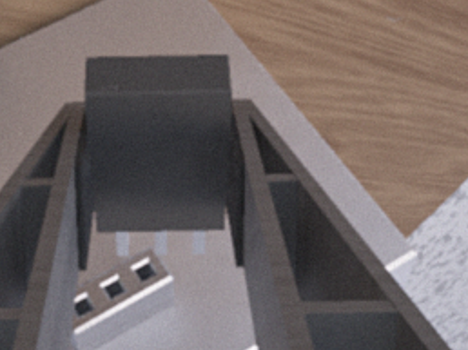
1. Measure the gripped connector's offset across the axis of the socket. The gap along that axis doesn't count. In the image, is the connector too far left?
No
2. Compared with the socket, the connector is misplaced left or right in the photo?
Right
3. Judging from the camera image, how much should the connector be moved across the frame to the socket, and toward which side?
7 mm toward the left
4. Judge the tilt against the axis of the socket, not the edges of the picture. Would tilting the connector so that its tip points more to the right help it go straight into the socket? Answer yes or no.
yes
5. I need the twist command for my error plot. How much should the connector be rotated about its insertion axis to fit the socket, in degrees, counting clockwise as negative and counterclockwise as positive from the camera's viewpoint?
29.7°
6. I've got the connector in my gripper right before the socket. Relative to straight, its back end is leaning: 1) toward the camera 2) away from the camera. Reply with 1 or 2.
2
